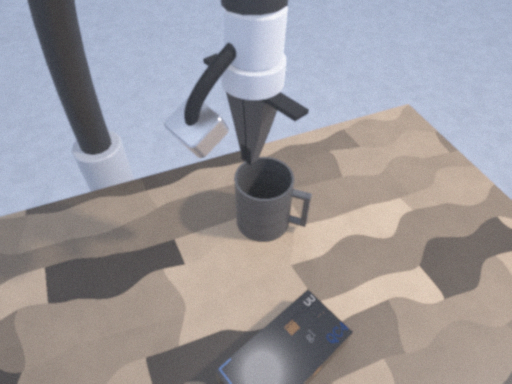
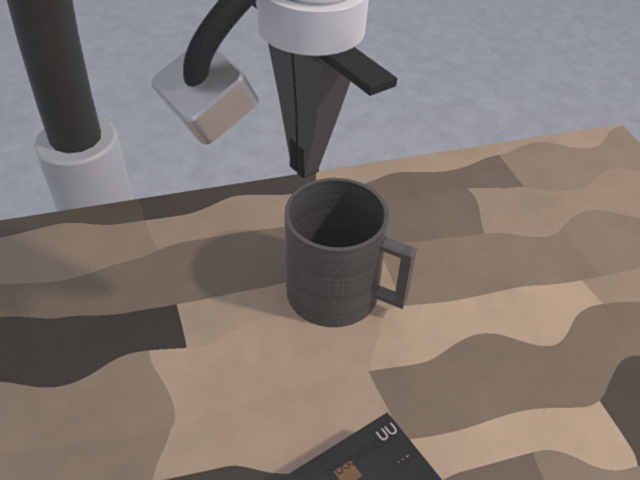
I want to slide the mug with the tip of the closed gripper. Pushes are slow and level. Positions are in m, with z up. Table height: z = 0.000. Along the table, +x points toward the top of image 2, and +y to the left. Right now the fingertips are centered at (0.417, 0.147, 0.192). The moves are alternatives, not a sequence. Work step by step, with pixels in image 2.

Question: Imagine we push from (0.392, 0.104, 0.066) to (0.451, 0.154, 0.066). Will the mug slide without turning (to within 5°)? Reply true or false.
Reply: Center of mass: (340, 261)
Path: (357, 312) to (295, 256)
Looking along the push, its line passes 0.040 m left of the center of mass.
Pushing on the left turns it clockwise.
Answer: false

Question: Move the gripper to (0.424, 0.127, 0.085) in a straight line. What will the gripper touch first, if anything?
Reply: Path of the gripper's tip: (304, 168) to (328, 266)
Height above the table: 0.192 m to 0.085 m
After 0.092 m, a finger hits the mug at (328, 246).
Answer: The mug

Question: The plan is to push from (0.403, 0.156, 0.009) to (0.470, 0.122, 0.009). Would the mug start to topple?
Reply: Center of mass: (340, 261)
Path: (292, 342) to (330, 282)
The push is 0.009 m up, and the edge of the base is 0.042 m past the center of mass.
Tipping takes table friction over about 4.7, and most tables have less.
Answer: No
